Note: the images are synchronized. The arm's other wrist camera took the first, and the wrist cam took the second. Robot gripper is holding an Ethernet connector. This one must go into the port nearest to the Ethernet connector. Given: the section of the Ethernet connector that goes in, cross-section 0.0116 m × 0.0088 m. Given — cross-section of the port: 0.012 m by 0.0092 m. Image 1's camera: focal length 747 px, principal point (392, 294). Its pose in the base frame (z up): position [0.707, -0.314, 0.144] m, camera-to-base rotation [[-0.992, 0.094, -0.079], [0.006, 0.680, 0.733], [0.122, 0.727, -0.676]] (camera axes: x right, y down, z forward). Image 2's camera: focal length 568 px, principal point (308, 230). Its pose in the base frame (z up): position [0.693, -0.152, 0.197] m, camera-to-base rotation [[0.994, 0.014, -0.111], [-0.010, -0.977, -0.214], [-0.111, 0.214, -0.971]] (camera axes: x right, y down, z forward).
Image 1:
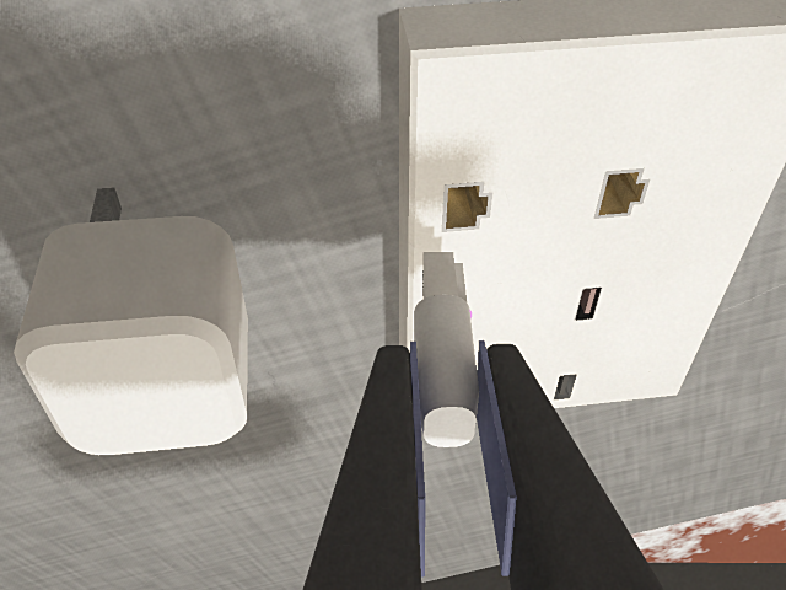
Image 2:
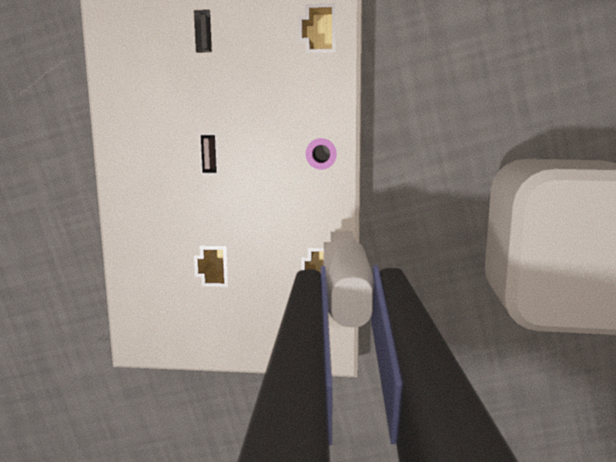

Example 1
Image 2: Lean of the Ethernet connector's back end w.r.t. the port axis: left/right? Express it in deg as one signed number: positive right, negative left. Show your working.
Leading end at (341, 249)
30 mm back along its center line: (348, 283)
If it were straight, that would be at (334, 278)
The difference has a component of 14.4 px right
At about 3.93 px/mm, that's 14.4 / 3.93 = 3.7 mm
Its back end leans asin(3.7 / 30) = 7° that way, so its leading end points left
Answer: 7
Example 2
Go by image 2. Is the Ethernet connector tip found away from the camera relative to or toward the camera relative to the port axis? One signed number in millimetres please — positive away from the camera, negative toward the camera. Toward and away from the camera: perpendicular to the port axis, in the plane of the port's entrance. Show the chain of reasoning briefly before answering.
Image 2: leading end at (341, 249), port at (321, 268)
Image 1: leading end at (437, 270), port at (462, 207)
Let g be the gap along the axis, d the offset away from image 2's camera, and s the offset to the right in image 2
s ≈ 4.3 mm
In image 2 it looks -7.5 mm out along the axis: 0.29 g + 0.96 d - 0.04 s = -7.5
In image 1 it looks 12.0 mm out along the axis: 0.67 g - 0.64 d - 0.37 s = 12.0
Solving: g = 10.1 mm, d = -10.7 mm
Answer: -10.7
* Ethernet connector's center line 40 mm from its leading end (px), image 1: (448, 416)
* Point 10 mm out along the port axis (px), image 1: (470, 237)
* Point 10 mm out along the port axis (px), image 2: (318, 277)
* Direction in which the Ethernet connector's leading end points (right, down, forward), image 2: [0.00, -0.26, 0.96]
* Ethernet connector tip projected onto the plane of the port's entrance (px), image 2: (342, 241)
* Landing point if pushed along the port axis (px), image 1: (430, 240)
